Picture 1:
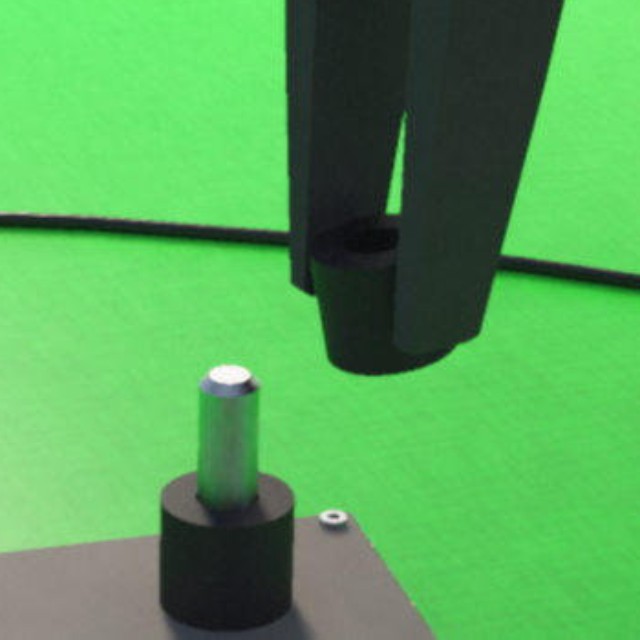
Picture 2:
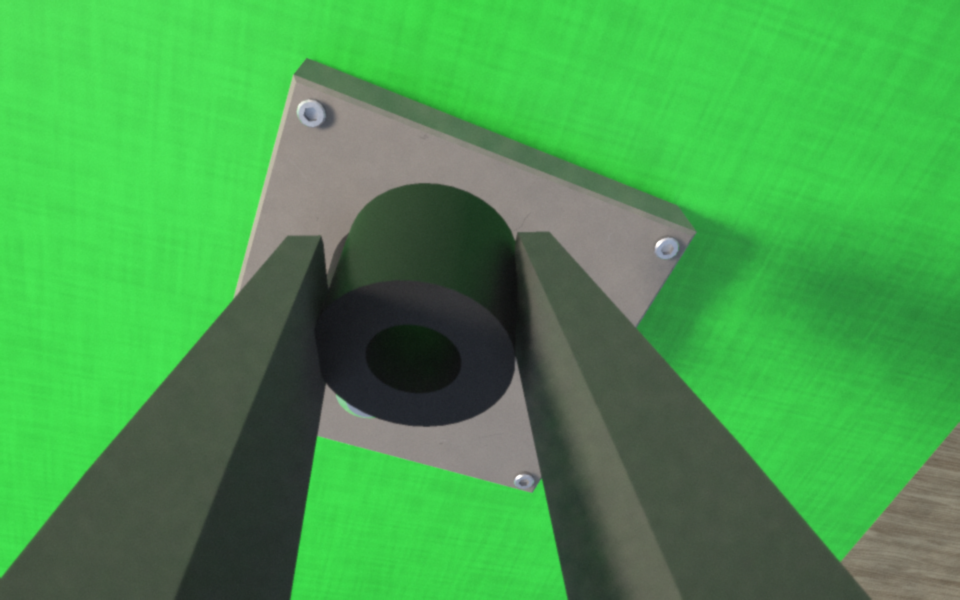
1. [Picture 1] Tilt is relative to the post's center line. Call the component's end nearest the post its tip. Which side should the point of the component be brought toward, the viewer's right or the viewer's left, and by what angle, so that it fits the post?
The viewer's left, 10°
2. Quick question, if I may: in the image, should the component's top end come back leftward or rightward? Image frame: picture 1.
It should come back 10° rightward.
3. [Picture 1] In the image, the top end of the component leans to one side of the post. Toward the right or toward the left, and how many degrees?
Toward the left, 10°
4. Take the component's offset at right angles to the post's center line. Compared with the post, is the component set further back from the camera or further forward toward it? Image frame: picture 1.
Further back
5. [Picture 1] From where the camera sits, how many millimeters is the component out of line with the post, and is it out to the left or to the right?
30.1 mm, to the right
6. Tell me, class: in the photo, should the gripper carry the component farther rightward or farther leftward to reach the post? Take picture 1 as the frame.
It should carry it farther leftward.
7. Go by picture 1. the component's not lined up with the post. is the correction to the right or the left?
to the left
